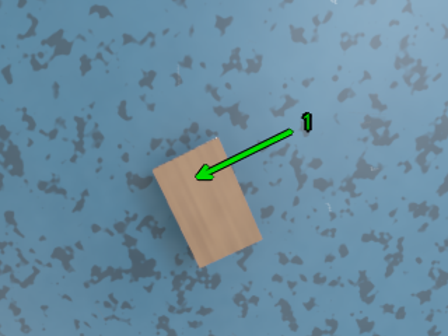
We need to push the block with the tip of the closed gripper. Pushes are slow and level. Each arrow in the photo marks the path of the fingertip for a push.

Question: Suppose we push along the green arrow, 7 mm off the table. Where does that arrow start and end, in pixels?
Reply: From (290, 131) to (198, 176)

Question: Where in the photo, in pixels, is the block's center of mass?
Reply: (206, 203)

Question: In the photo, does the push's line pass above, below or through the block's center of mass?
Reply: Above it

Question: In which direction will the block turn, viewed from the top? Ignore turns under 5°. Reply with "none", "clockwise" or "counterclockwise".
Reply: counterclockwise
